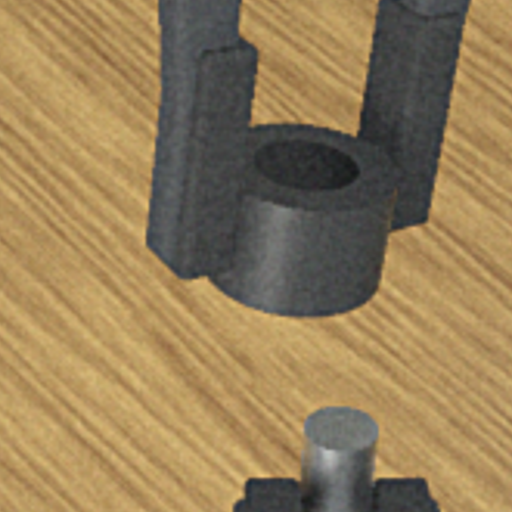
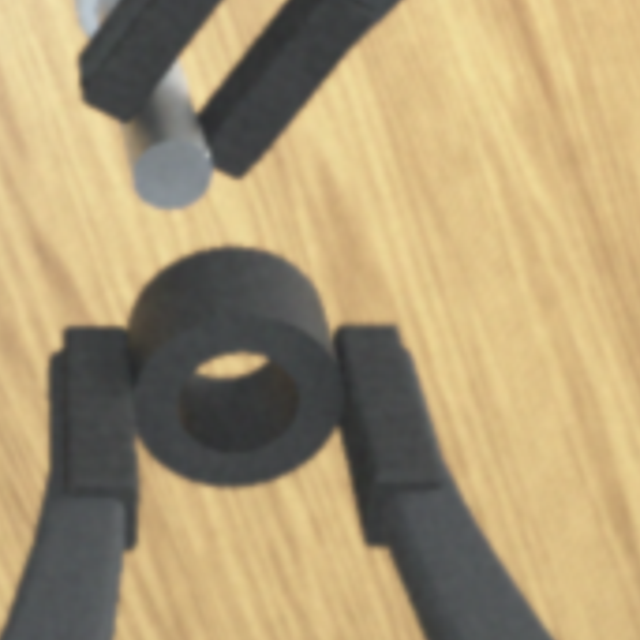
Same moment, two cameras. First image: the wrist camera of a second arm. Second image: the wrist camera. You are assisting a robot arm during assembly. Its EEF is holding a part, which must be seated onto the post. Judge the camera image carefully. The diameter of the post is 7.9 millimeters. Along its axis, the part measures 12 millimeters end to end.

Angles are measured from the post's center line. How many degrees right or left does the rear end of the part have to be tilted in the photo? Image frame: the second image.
3° right.
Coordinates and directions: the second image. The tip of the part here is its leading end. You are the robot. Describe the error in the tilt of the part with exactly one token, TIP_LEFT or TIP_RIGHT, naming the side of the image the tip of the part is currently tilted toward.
TIP_RIGHT
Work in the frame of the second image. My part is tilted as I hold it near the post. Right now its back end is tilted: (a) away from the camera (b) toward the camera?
b
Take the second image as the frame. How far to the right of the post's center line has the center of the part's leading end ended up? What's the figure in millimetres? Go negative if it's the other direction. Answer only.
1.1
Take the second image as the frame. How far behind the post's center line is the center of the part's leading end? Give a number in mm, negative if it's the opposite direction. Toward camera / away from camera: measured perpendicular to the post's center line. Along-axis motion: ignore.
7.2
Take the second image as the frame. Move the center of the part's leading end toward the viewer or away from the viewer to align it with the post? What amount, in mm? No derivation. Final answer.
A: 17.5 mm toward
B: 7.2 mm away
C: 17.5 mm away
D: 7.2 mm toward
D
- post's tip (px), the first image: (341, 428)
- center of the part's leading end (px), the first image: (290, 269)
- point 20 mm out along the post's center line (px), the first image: (354, 267)
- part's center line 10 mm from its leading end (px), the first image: (303, 183)
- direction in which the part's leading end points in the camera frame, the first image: [-0.10, 0.91, 0.41]
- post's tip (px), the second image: (172, 175)
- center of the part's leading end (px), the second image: (226, 329)
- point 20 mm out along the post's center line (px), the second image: (202, 289)
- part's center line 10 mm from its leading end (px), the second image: (236, 391)
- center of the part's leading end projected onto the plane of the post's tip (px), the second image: (199, 232)
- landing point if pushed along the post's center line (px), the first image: (282, 404)
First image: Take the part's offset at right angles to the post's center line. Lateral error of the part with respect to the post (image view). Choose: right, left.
Left
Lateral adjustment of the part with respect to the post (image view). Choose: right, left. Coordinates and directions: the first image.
Right
